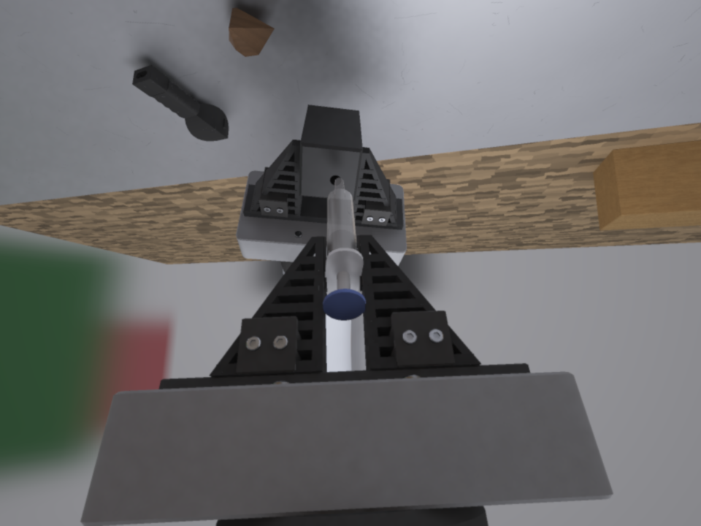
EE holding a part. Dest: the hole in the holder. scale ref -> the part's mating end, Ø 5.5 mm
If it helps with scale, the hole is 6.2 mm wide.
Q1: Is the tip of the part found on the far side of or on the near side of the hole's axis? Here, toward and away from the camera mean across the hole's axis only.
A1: Near side
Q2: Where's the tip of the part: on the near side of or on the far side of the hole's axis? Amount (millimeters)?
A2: Near side, 3.4 mm
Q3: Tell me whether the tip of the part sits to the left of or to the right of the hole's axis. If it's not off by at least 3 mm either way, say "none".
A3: none
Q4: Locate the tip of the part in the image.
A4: (339,181)
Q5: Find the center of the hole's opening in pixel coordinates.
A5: (335,180)
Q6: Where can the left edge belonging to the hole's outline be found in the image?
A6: (329,180)
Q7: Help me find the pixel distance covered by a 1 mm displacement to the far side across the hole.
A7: 1.7
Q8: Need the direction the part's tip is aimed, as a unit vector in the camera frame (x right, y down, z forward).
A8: [-0.04, -0.66, 0.75]
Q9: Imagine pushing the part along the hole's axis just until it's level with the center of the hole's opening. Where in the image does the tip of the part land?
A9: (339,174)
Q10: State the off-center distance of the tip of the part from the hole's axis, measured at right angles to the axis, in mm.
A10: 3.9 mm
